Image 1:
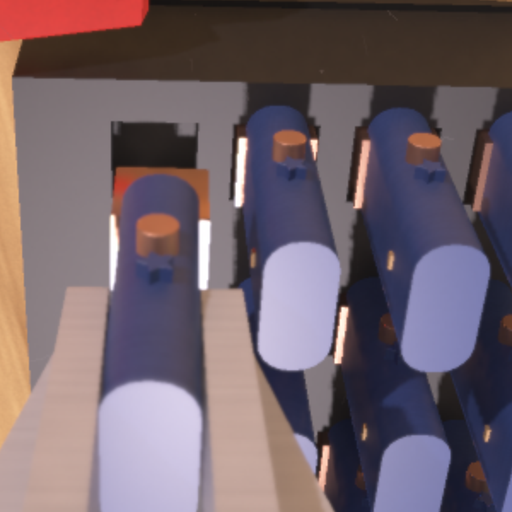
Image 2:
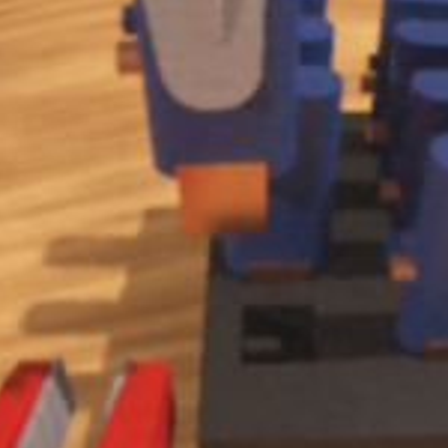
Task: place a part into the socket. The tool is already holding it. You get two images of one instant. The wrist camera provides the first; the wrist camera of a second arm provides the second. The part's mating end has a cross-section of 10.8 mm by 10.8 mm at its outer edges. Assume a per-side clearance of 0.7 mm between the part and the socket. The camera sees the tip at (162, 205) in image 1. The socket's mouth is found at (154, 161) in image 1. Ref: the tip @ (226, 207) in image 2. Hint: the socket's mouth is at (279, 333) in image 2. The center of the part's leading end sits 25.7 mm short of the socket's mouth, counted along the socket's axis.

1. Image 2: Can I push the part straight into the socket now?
Not yet. Shift the part 7.4 mm to the right and 1.3 mm toward the viewer. Then guide it straight in.

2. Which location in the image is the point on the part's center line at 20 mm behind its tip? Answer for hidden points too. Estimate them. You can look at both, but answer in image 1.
(157, 300)

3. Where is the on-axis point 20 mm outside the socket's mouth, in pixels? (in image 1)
(152, 233)

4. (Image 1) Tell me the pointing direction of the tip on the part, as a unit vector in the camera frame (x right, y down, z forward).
[0.01, -0.55, 0.83]

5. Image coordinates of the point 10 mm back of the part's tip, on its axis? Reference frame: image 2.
(223, 149)

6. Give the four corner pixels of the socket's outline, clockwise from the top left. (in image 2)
(241, 304), (315, 304), (319, 363), (240, 363)

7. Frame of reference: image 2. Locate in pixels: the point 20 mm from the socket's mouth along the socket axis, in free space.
(280, 243)

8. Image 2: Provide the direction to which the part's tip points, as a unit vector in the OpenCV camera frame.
[-0.05, 0.63, 0.77]

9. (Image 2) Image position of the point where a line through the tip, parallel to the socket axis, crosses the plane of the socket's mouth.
(233, 328)

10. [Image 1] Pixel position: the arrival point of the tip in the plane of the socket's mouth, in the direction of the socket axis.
(162, 114)

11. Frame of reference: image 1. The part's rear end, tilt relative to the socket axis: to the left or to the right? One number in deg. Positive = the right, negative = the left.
-1
